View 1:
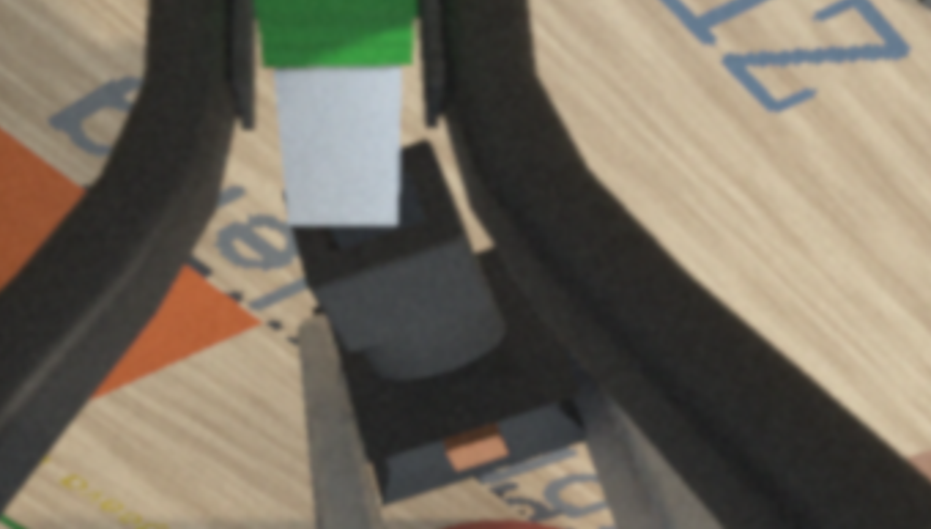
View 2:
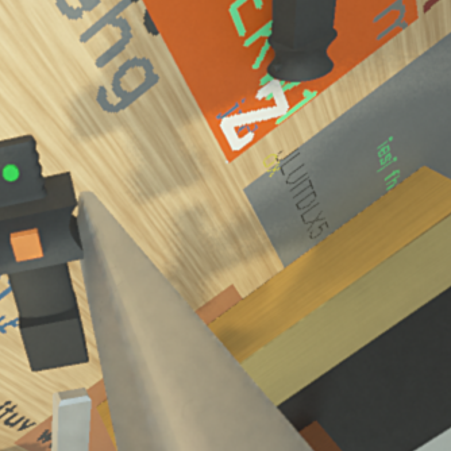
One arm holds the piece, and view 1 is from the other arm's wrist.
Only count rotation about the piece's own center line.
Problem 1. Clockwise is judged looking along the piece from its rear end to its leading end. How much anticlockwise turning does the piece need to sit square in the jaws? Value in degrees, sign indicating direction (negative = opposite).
0

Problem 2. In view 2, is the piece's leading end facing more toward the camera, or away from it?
away

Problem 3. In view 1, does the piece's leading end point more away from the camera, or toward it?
toward

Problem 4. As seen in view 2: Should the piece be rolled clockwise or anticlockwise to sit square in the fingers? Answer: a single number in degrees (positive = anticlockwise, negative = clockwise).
0
